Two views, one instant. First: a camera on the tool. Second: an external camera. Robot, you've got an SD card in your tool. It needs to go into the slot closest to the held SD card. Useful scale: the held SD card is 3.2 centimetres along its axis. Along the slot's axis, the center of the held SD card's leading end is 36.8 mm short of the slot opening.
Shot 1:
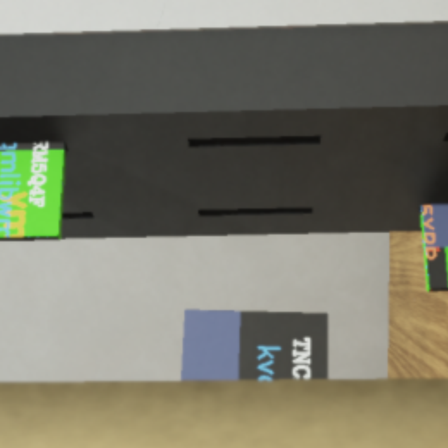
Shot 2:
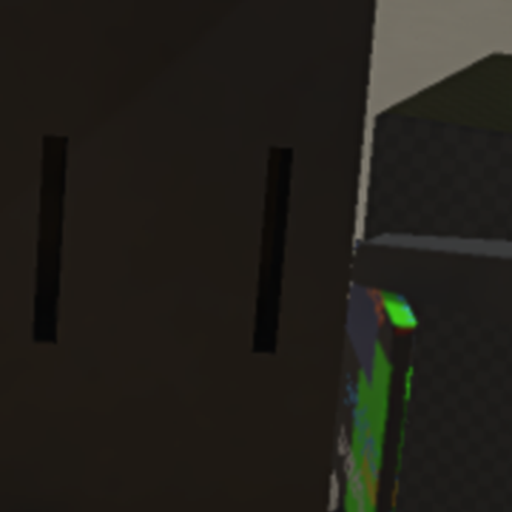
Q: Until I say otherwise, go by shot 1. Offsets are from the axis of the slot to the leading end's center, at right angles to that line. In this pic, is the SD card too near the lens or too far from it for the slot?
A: Too near
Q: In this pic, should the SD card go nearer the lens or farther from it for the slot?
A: Farther
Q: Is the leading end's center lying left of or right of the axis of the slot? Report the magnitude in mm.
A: Left, 0.1 mm
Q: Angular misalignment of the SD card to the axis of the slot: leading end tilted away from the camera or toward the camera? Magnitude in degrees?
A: Toward, 1°
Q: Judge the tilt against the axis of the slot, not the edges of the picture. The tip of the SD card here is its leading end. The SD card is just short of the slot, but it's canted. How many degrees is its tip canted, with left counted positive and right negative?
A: -2°
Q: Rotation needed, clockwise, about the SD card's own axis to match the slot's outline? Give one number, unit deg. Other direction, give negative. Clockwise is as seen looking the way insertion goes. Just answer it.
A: -1
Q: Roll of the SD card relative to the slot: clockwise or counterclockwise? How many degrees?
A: Clockwise, 1°
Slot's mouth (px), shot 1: x=254, y=141
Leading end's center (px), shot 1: x=256, y=313
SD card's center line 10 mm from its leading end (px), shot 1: x=254, y=369
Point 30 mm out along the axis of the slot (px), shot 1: x=256, y=288
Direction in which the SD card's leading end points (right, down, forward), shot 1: [0.03, -0.96, 0.28]
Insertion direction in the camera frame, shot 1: [0.00, -0.95, 0.30]
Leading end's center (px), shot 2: x=352, y=352
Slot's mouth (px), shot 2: x=272, y=251
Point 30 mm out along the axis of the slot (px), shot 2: x=298, y=331
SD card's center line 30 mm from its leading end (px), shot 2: x=387, y=441
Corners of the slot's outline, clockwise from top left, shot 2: x=269, y=146, x=293, y=148, x=275, y=353, x=252, y=352
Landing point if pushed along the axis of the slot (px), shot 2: x=315, y=252
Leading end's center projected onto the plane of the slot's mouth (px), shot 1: x=253, y=125
